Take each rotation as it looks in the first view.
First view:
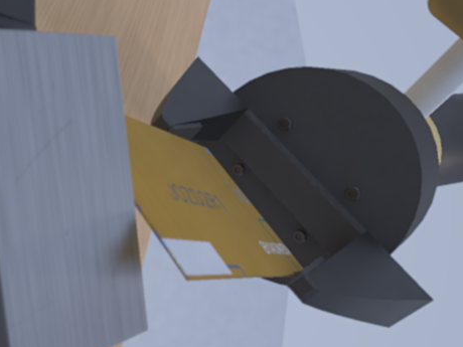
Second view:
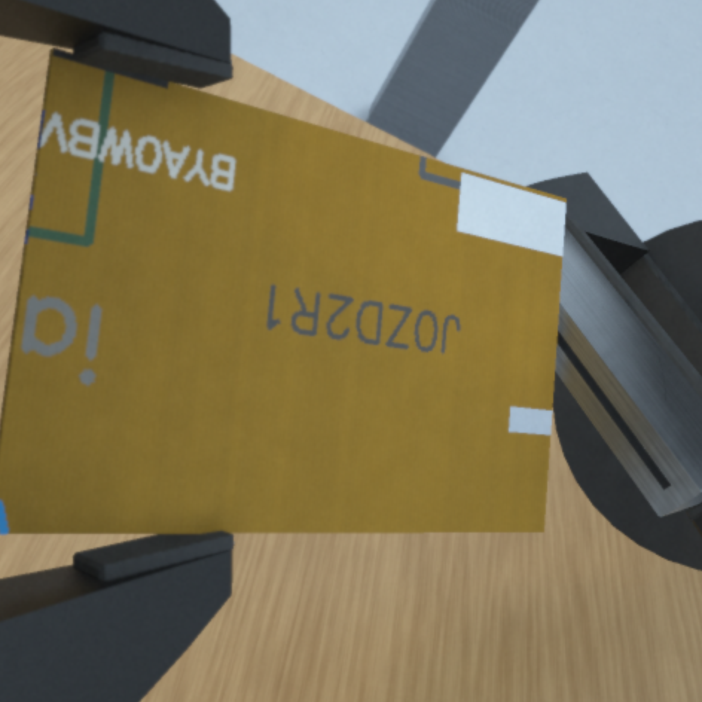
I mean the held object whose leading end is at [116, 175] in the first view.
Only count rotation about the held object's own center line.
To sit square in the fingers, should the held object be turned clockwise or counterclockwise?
Counterclockwise
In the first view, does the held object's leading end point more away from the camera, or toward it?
Toward
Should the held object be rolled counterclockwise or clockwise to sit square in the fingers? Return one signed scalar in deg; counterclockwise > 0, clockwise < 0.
2
